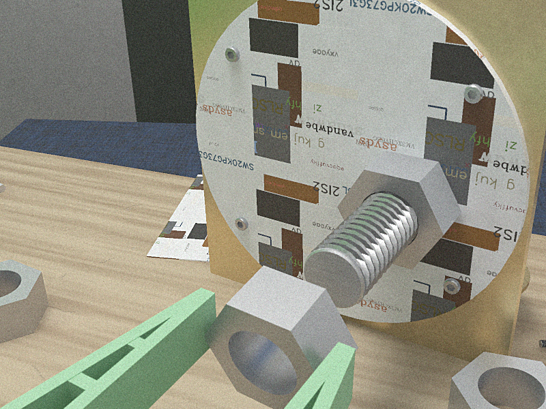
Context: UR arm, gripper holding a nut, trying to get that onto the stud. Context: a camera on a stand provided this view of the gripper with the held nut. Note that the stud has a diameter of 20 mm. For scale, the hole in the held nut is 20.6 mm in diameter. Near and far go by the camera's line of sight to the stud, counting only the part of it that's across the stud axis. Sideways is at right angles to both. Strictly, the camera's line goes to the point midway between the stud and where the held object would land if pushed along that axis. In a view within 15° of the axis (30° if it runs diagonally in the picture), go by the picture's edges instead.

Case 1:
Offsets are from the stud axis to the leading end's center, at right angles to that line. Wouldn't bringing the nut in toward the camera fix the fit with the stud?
Yes
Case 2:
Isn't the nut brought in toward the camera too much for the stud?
No
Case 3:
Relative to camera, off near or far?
Far
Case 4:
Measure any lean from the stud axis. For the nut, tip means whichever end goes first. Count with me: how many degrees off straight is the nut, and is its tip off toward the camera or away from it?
5.9 degrees, toward the camera.
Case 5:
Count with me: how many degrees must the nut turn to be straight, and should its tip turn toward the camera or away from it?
5.9 degrees, away from the camera.
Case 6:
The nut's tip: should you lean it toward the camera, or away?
away
